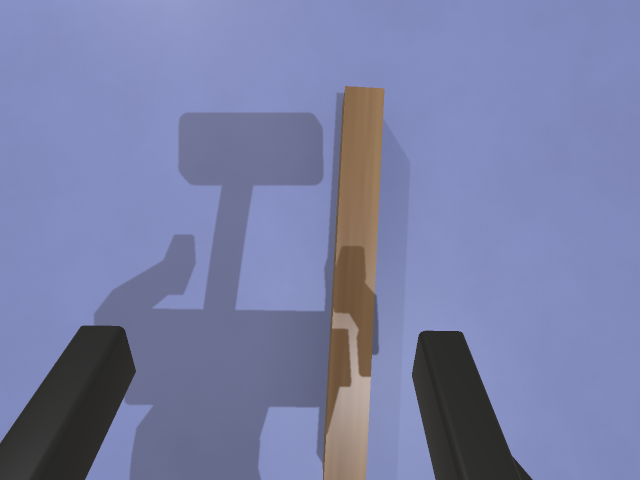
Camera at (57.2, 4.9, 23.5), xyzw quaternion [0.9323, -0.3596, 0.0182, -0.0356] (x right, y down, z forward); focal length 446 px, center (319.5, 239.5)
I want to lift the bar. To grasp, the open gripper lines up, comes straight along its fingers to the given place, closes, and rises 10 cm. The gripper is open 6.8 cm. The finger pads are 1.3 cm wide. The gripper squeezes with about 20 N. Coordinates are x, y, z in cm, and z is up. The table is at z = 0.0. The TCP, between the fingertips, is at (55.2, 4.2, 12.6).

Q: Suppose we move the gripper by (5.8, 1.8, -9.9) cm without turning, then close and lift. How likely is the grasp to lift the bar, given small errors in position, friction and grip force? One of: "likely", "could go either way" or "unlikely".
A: likely

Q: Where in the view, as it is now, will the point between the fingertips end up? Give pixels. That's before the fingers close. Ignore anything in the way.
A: (360, 202)

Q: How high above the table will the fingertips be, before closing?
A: 2.7 cm

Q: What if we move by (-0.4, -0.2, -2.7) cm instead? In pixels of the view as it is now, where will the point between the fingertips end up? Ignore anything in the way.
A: (276, 351)

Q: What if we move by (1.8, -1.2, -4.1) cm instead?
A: (348, 321)

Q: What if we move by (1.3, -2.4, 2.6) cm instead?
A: (400, 424)

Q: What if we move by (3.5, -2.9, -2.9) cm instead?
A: (430, 327)
